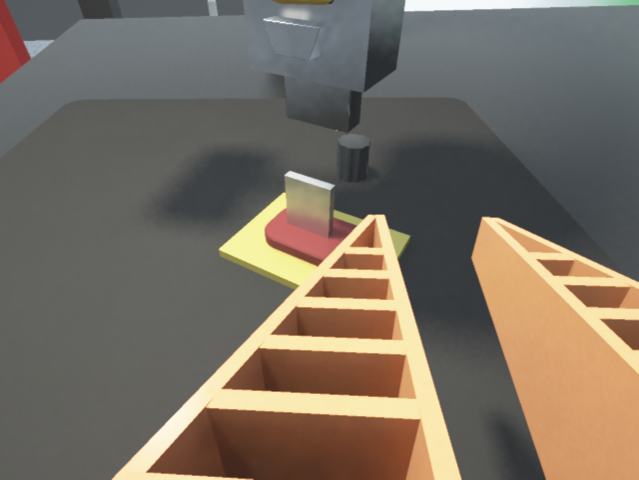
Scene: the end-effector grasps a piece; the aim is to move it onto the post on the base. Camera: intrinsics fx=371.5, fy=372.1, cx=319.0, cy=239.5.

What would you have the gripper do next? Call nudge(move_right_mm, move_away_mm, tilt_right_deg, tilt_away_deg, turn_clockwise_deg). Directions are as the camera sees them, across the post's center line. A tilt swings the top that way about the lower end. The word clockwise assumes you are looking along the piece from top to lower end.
nudge(-5.3, -15.2, 0, 0, -1)

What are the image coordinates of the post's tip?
[309, 180]

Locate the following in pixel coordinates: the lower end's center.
[322, 120]

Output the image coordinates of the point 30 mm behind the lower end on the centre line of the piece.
[324, 41]

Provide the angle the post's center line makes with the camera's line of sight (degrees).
58°

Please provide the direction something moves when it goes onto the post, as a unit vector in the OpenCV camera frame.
[-0.01, 0.75, 0.66]

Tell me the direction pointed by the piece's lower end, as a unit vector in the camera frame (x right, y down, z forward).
[-0.01, 0.75, 0.66]

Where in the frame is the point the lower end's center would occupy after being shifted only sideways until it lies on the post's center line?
[309, 136]

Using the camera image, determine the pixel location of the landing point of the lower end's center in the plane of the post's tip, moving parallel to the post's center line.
[321, 162]
